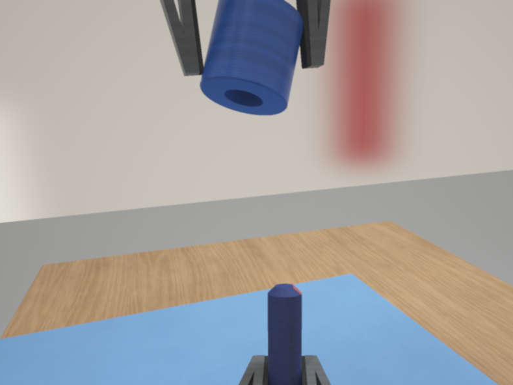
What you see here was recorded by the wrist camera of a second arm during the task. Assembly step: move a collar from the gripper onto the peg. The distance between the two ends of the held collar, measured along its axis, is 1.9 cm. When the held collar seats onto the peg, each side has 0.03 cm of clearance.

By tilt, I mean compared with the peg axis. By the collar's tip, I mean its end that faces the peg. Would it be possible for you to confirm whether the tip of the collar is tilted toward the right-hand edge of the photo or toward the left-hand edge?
It is tilted toward the left-hand edge.

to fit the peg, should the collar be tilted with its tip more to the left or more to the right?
right

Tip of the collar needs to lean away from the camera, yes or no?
Yes

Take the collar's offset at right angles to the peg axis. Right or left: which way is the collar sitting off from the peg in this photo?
left

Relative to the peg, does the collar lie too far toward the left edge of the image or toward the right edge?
It lies too far toward the left edge.

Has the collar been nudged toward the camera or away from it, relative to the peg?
Toward it
